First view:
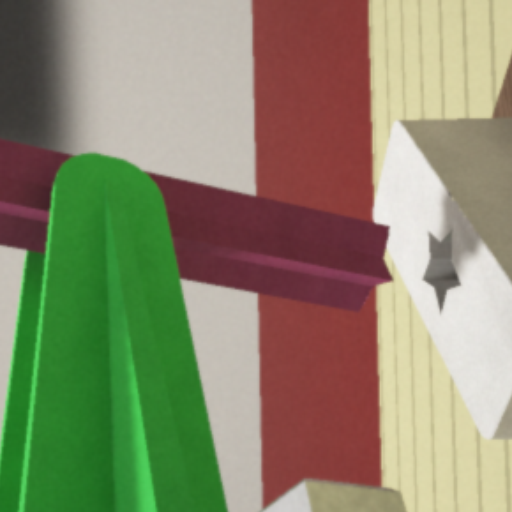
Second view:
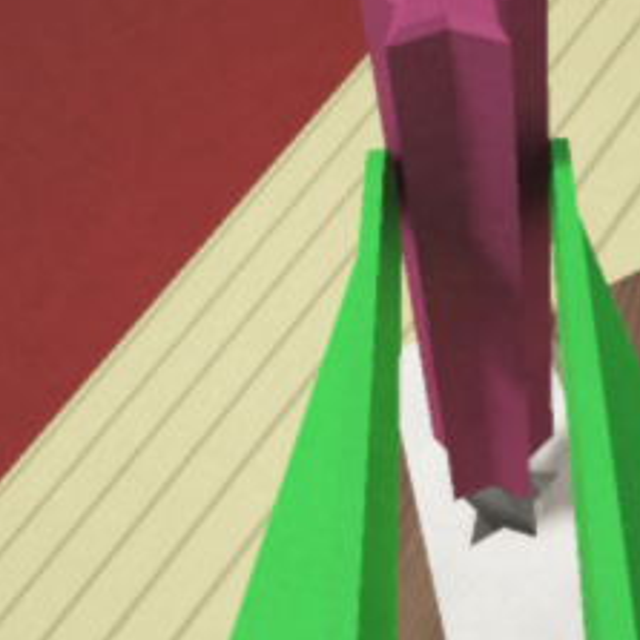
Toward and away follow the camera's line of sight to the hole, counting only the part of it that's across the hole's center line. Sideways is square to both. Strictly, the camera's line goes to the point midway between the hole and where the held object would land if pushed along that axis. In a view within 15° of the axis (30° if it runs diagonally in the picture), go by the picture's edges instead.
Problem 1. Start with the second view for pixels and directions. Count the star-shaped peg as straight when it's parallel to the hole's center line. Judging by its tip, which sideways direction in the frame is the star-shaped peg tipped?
Left
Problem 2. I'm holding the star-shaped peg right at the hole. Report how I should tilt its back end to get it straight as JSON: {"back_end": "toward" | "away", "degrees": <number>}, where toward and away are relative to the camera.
{"back_end": "away", "degrees": 14}
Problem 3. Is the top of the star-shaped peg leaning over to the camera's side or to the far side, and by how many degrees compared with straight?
To the camera's side, 14 degrees.
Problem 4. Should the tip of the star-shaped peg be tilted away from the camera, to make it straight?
No
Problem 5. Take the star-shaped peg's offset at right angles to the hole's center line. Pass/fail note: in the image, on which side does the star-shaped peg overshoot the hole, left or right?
Right
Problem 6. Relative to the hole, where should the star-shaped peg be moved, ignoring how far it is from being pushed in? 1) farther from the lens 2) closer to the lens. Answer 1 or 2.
1
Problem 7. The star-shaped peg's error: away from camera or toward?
Toward the camera.
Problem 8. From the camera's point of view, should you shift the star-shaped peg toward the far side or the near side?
The far side
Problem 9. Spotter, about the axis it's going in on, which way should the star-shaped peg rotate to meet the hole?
Clockwise
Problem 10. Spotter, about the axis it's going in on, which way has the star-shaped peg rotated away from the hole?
Counterclockwise
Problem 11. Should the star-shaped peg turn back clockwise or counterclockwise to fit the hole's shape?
clockwise
